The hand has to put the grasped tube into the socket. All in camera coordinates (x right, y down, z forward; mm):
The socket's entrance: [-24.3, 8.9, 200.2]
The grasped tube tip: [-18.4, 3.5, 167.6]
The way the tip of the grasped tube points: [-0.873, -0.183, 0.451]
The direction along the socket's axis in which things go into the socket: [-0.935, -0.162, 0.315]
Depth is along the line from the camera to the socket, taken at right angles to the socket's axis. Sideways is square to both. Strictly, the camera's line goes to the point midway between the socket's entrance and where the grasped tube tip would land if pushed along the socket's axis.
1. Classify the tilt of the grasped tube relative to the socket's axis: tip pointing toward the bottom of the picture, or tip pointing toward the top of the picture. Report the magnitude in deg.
2° up

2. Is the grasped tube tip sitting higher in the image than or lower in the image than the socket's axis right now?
higher

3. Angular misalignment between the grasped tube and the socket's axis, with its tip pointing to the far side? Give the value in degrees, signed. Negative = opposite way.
8

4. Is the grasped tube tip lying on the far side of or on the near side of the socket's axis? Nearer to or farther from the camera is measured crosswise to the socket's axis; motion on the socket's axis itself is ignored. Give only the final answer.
near side
